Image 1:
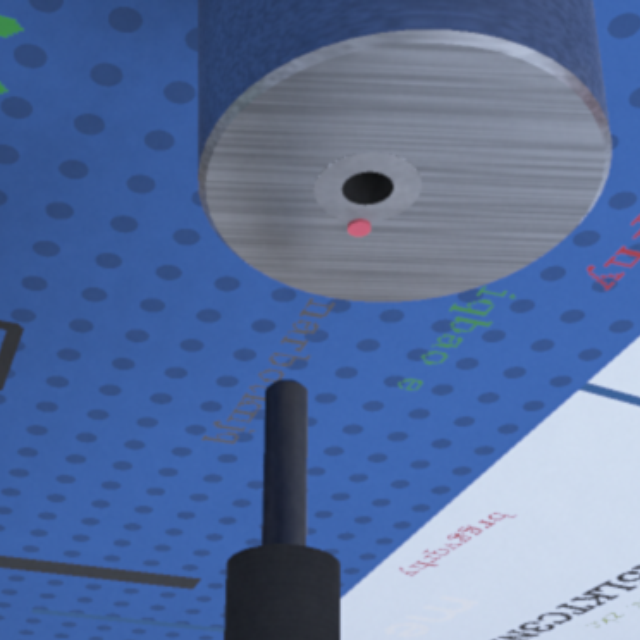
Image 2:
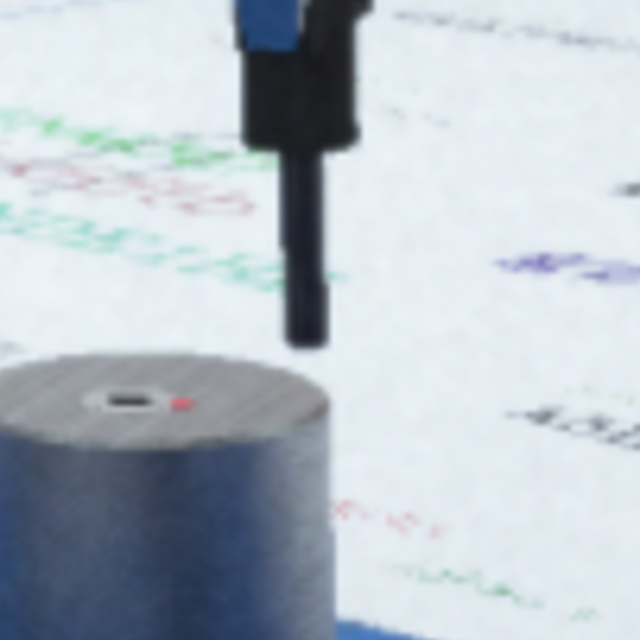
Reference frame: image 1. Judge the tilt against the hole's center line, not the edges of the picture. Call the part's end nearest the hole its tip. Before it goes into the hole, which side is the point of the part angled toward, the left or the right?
It's angled toward the right.

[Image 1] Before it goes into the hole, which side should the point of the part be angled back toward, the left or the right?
It should be angled back toward the left.

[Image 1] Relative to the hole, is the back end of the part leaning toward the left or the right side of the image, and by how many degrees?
Toward the left side, 2 degrees

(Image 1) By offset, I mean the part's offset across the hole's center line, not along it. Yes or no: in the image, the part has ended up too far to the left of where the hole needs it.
Yes

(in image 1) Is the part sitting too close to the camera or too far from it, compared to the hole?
Too far

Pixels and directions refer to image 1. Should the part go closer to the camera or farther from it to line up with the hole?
Closer

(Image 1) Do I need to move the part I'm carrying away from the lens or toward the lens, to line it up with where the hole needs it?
I need to move it toward the lens.
